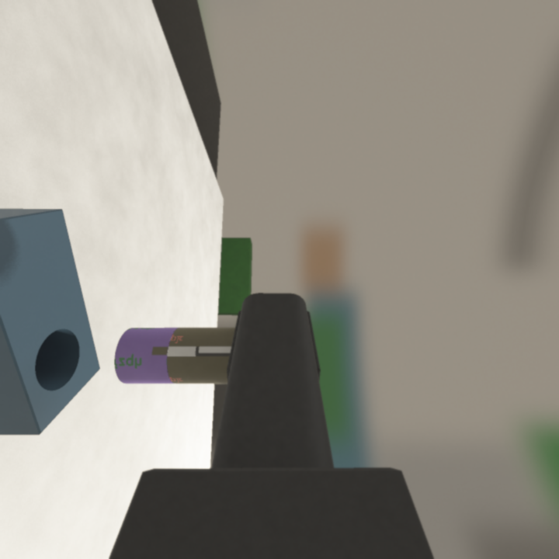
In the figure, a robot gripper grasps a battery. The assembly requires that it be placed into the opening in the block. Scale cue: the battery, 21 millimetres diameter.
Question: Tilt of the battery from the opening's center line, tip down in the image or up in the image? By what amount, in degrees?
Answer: 0°

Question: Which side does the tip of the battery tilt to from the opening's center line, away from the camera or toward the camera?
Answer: away

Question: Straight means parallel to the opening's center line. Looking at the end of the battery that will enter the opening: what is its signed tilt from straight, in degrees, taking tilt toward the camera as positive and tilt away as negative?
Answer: -2°
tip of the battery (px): (129, 355)
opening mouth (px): (59, 359)
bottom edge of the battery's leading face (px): (125, 383)
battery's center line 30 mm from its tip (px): (206, 354)
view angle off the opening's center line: 55°
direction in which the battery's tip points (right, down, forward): [-1.00, 0.01, 0.03]
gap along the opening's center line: 28 mm
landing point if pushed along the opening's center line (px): (58, 354)
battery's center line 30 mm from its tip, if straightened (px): (206, 355)
